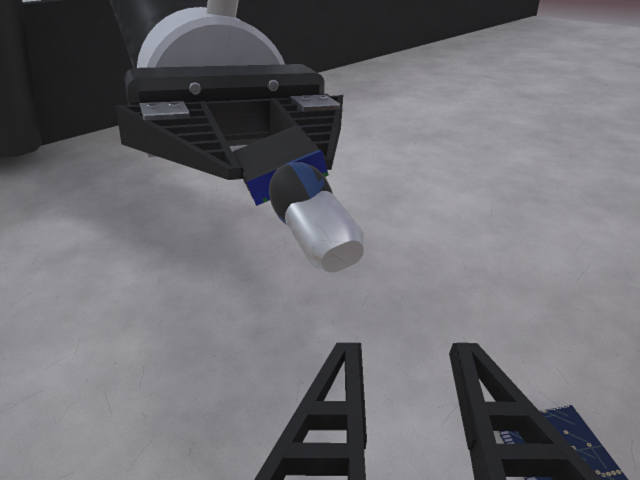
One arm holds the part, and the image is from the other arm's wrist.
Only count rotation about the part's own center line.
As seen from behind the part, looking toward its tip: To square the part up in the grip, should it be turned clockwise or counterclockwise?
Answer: Counterclockwise
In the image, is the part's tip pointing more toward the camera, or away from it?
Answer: Toward
